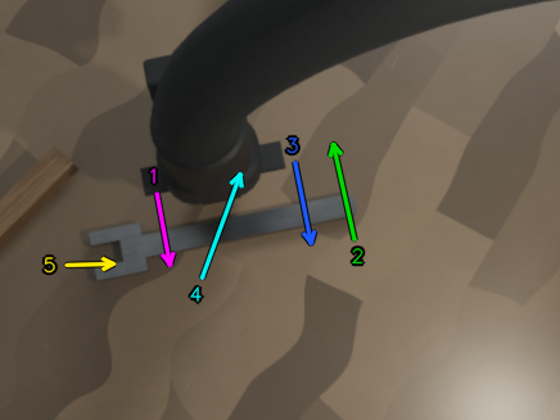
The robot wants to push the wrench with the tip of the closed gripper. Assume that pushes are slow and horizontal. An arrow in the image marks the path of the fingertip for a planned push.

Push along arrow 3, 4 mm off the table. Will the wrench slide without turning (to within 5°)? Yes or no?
No
